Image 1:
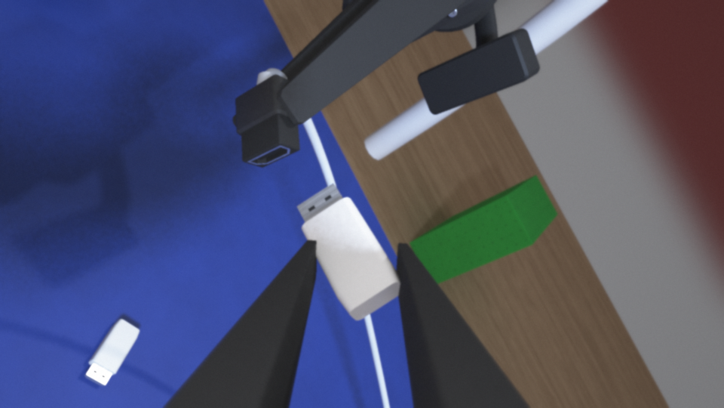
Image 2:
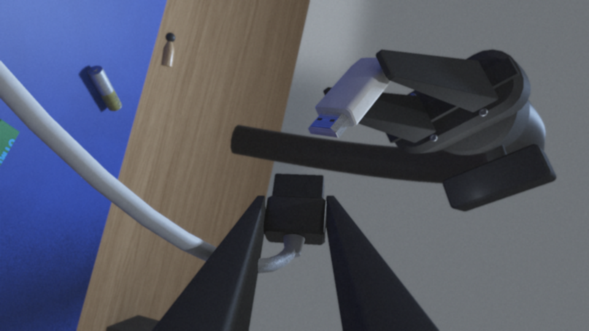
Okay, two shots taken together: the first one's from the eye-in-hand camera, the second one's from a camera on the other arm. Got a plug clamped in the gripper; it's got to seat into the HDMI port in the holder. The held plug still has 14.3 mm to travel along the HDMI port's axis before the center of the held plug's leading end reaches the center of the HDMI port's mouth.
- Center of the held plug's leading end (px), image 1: (317, 197)
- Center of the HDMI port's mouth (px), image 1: (270, 156)
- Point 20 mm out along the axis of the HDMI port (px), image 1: (274, 214)
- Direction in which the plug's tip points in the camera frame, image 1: [-0.44, -0.68, 0.58]
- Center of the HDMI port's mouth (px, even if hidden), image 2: (300, 179)
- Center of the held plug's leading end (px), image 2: (321, 131)
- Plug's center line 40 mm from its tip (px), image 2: (373, 69)
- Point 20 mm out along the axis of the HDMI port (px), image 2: (304, 137)
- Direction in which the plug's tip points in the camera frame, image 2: [-0.57, 0.69, -0.44]
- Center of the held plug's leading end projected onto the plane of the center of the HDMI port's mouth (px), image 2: (319, 163)
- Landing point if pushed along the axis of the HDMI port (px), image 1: (313, 157)
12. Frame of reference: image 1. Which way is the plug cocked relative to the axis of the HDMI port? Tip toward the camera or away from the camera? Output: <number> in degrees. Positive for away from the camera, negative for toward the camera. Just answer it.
24
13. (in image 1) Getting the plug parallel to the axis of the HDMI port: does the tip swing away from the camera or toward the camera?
Toward
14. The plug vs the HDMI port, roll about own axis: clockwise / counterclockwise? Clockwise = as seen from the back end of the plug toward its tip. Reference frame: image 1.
Clockwise
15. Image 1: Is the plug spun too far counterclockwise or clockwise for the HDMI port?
Clockwise
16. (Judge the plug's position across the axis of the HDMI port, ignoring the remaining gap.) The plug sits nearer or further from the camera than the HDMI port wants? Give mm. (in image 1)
Further, 3 mm.
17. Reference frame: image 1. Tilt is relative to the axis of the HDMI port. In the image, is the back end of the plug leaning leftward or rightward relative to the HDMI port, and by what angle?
Rightward, 18°
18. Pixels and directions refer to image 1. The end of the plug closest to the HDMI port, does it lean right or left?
It leans left.
